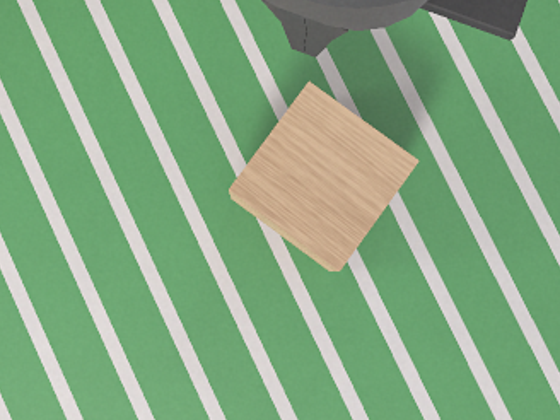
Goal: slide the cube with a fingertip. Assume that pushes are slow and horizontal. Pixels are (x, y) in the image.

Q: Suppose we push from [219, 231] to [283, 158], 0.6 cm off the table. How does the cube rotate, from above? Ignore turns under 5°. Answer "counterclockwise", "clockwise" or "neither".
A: clockwise
